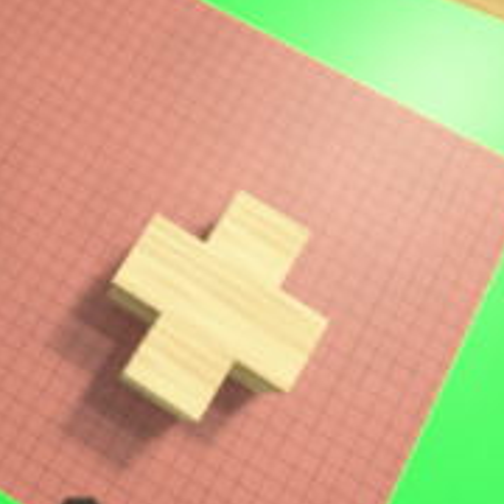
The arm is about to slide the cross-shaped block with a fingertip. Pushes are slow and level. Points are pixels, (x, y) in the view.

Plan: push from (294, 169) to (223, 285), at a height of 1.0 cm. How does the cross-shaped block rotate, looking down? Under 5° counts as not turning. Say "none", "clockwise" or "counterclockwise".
none
